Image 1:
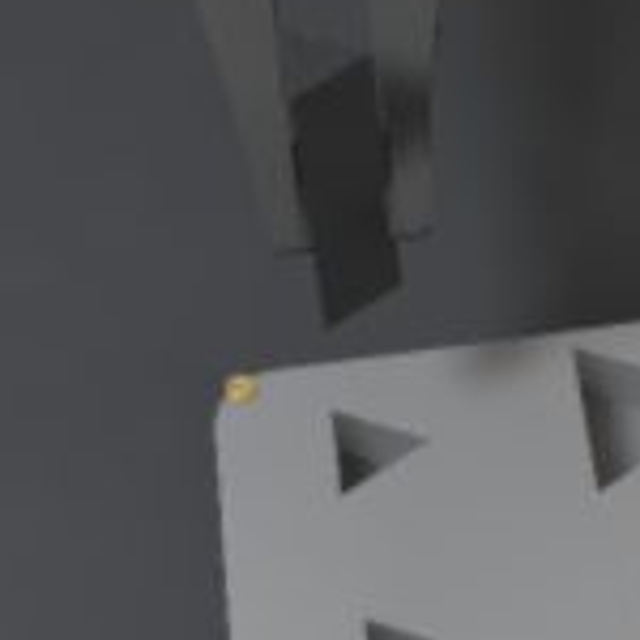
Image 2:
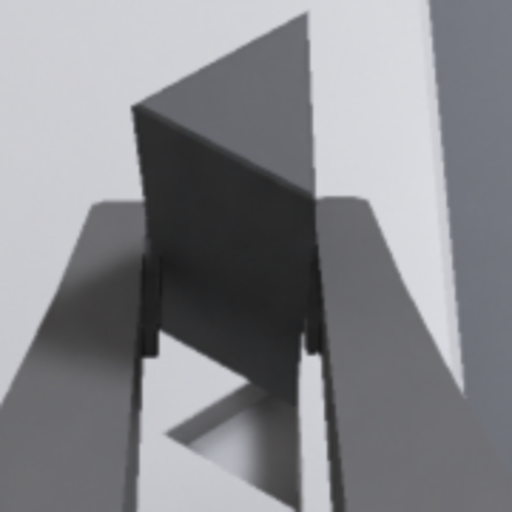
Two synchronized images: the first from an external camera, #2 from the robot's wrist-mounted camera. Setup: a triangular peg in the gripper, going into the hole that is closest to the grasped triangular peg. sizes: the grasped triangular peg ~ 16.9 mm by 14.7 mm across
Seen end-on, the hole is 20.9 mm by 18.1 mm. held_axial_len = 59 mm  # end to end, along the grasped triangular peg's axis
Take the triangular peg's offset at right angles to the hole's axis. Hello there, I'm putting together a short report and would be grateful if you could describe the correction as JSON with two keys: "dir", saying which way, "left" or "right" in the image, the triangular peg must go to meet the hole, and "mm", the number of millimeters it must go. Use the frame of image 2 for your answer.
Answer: {"dir": "right", "mm": 0.8}

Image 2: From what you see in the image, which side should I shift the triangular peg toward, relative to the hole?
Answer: The right

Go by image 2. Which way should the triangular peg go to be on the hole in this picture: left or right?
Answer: right
